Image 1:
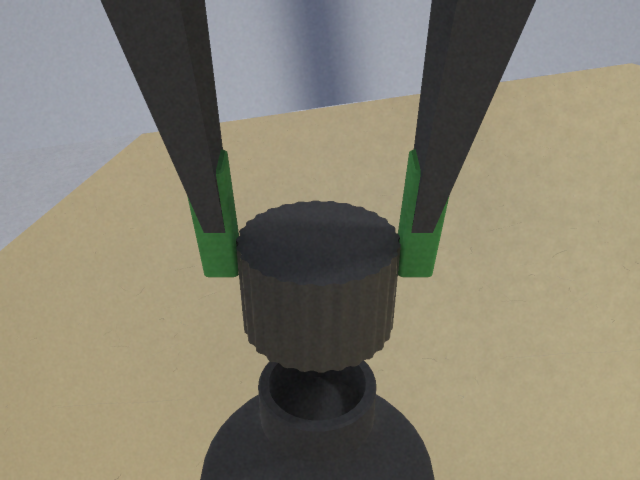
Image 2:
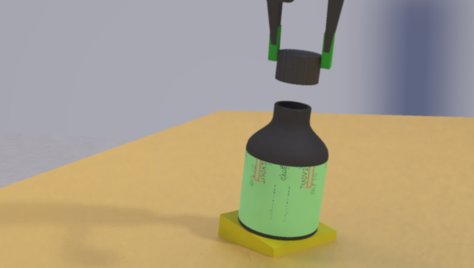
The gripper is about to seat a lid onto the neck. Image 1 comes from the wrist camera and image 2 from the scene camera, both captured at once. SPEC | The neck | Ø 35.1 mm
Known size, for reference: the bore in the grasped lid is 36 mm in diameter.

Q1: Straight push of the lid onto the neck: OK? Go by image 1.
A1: Yes. It's lined up and straight, so guide it straight on.
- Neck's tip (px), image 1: [317, 381]
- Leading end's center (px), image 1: [318, 318]
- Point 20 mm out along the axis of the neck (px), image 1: [317, 329]
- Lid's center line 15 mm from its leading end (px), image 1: [318, 273]
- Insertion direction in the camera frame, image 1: [0.00, 0.85, 0.53]
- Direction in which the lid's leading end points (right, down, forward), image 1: [0.00, 0.85, 0.53]
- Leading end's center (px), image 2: [296, 80]
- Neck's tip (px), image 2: [293, 105]
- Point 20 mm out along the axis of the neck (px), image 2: [295, 84]
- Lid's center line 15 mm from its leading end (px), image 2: [298, 64]
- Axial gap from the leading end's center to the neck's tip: 24.0 mm
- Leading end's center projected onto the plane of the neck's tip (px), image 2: [293, 105]
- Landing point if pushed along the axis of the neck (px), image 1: [318, 381]
